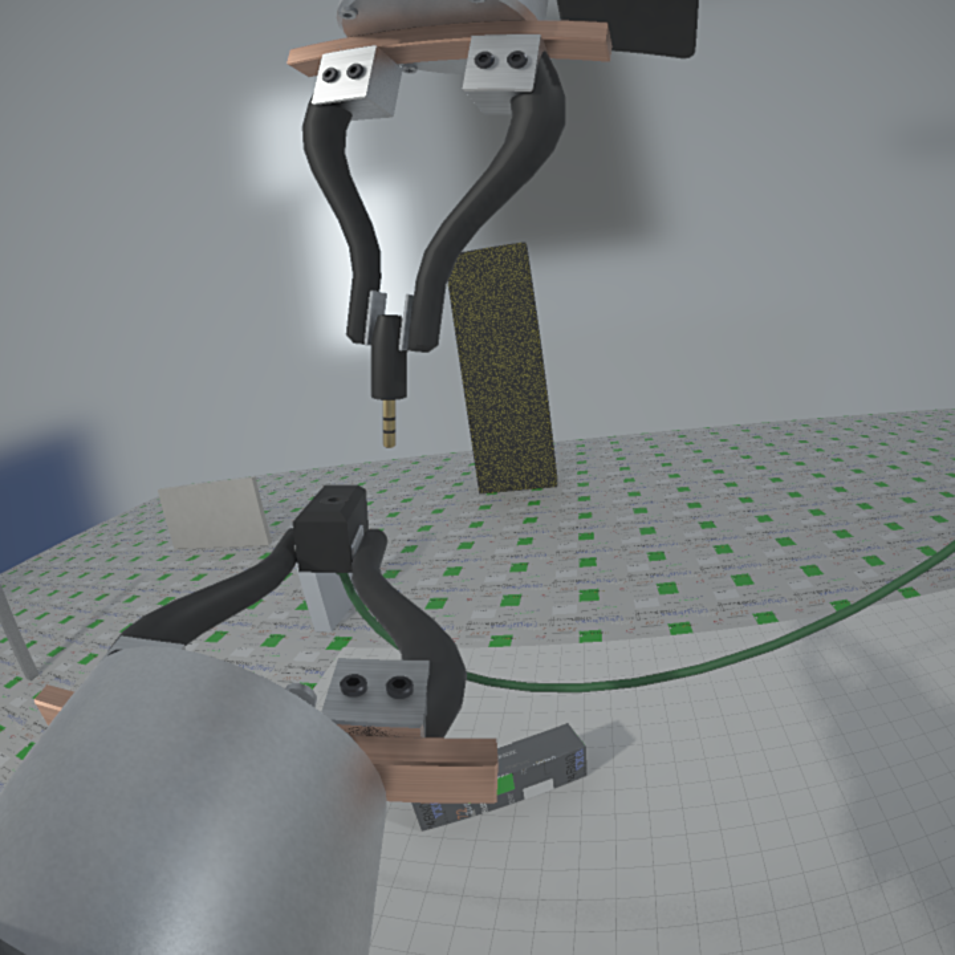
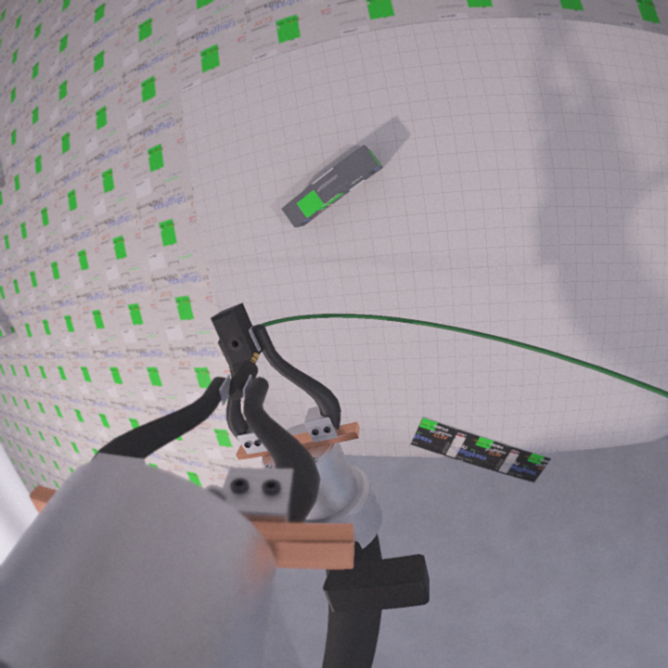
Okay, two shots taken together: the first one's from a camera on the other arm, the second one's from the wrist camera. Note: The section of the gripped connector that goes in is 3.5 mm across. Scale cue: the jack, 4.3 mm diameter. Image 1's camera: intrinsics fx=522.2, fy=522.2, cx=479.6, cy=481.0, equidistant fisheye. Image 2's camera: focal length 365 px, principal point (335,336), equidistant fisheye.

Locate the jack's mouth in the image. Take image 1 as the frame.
(334,499)

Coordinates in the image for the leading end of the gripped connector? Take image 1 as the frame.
(389,446)

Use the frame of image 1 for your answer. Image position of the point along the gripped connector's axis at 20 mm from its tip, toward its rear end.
(389,374)

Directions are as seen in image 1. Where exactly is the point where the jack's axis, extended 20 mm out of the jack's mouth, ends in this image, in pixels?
(329,432)

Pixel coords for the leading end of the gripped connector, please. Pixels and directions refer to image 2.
(256,355)

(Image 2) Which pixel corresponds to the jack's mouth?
(235,344)

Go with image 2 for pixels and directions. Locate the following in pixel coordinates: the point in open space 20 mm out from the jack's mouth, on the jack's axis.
(220,357)

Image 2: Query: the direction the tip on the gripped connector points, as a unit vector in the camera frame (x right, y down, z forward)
[0.06, -0.42, 0.91]

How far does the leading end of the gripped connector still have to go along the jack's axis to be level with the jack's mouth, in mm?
16.6 mm

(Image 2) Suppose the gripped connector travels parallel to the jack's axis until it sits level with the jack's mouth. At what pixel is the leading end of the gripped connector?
(266,344)

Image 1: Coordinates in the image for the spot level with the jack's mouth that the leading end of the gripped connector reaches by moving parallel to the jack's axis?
(392,505)

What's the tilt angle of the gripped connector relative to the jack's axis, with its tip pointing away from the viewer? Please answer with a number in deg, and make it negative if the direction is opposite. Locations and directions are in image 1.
+7

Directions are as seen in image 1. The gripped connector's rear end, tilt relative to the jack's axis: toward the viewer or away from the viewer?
Toward

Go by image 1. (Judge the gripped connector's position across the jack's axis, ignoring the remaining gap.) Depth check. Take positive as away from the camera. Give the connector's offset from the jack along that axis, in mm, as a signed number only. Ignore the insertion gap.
-9.0

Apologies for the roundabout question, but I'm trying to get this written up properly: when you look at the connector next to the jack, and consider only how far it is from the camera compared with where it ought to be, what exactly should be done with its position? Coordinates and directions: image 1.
Move it farther from the camera

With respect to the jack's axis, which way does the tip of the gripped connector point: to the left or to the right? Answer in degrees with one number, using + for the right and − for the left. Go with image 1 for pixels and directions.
-1

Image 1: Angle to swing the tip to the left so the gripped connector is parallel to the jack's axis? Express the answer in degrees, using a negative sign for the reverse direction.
-1

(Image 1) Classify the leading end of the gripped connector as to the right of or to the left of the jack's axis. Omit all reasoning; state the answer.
Right

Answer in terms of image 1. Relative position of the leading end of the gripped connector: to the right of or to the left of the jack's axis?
Right
